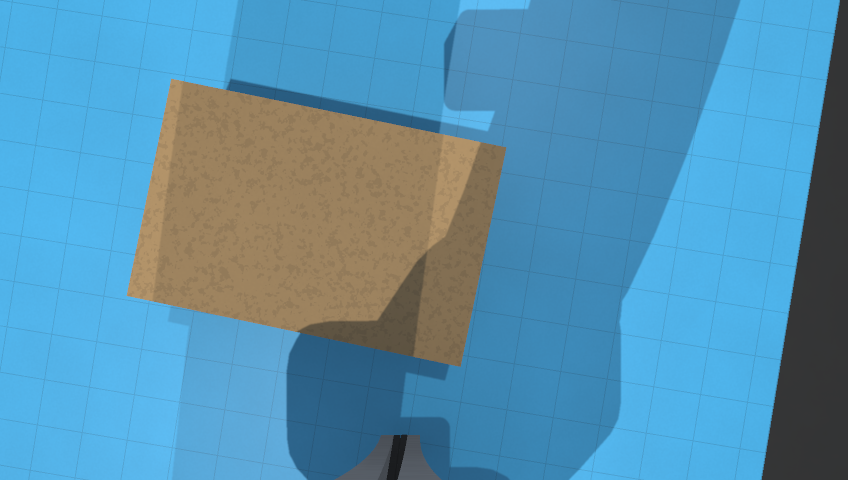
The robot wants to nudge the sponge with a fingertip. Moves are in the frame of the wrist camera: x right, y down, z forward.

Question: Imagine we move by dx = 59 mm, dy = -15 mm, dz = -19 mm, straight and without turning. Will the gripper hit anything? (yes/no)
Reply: no

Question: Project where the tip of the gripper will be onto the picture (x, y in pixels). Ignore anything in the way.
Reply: [614, 439]

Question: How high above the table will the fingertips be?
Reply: 23 mm
